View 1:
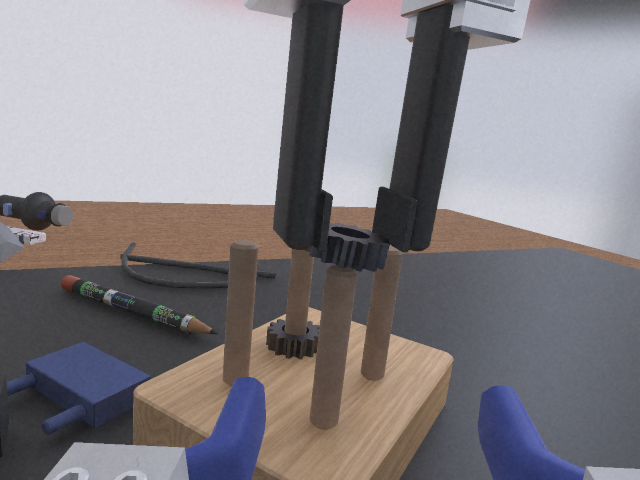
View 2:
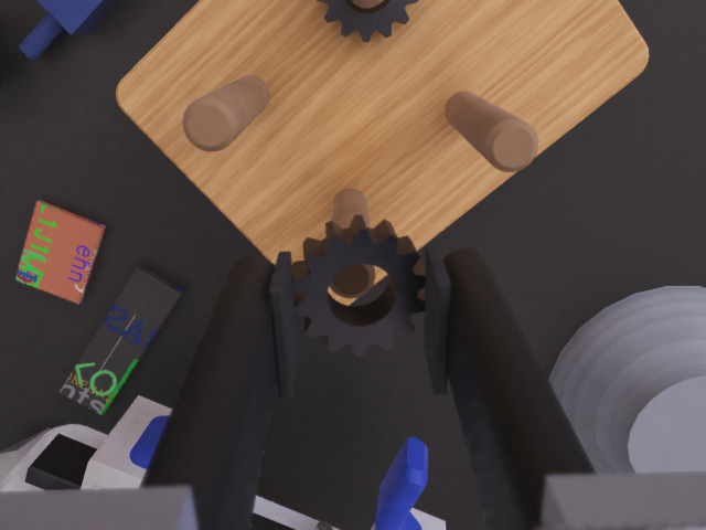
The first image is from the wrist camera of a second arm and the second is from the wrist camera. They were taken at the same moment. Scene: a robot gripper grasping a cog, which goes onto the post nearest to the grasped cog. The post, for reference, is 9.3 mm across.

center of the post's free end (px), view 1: (341, 268)
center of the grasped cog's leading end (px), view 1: (344, 257)
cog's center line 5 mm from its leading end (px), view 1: (348, 241)
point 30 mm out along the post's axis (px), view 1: (354, 165)
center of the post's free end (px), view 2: (350, 278)
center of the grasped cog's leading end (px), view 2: (356, 277)
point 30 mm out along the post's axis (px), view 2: (351, 358)
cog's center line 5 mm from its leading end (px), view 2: (359, 289)
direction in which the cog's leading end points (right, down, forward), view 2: [-0.10, -0.39, 0.91]
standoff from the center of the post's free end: 3.0 mm
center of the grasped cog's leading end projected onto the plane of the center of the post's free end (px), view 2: (356, 271)
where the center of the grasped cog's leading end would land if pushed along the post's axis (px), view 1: (343, 267)
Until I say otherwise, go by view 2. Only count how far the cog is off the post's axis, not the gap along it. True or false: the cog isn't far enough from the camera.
True
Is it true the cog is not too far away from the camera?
Yes
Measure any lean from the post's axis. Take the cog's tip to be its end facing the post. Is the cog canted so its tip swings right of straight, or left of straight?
Left
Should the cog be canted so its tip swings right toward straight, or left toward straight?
Right
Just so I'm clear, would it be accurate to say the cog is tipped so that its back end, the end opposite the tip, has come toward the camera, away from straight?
No
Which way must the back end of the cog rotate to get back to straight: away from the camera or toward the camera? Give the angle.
Toward the camera, 2°
